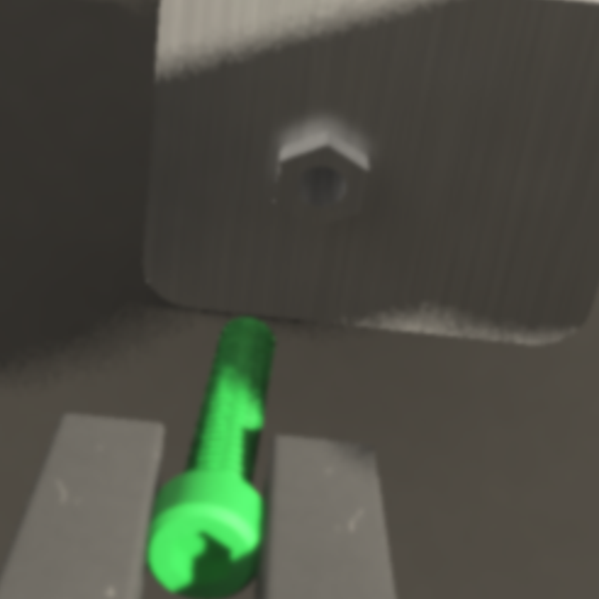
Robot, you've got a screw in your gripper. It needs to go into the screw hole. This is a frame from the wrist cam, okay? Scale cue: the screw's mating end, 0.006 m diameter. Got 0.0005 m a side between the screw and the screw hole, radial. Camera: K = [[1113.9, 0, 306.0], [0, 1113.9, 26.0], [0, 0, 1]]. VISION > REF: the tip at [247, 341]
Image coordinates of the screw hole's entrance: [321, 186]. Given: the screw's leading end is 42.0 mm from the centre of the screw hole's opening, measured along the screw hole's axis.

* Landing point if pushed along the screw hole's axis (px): [268, 124]
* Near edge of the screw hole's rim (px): [322, 166]
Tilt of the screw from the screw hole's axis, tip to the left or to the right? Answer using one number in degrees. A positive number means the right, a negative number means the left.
3
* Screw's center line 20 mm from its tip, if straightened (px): [232, 502]
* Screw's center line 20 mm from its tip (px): [219, 471]
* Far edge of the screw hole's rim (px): [319, 206]
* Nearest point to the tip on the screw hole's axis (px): [317, 414]
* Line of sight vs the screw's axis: 34°
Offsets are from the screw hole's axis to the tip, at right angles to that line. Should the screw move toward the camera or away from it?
away
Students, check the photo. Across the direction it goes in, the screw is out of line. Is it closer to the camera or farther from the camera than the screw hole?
Closer
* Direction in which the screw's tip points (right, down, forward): [0.07, -0.29, 0.95]
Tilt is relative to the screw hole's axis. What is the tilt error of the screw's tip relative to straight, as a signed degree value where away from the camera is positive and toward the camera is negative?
+10°
